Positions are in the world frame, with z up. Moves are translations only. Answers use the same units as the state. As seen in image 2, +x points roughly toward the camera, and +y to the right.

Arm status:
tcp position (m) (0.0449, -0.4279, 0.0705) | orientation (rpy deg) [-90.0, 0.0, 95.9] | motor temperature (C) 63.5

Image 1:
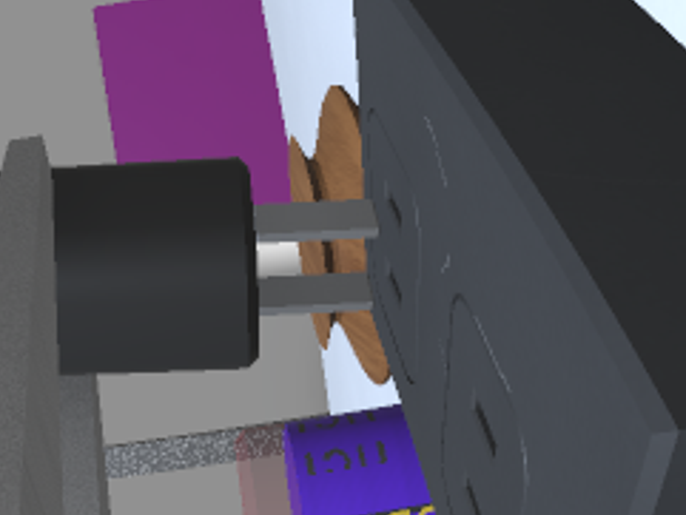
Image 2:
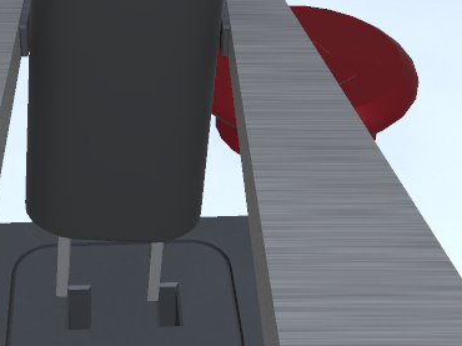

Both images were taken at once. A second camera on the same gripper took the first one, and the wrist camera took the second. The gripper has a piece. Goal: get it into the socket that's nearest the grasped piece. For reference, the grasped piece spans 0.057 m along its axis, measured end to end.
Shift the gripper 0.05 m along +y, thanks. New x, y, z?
(0.0449, -0.3779, 0.0705)

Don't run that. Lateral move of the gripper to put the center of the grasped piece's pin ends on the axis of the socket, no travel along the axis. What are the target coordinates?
(0.0462, -0.4255, 0.0705)
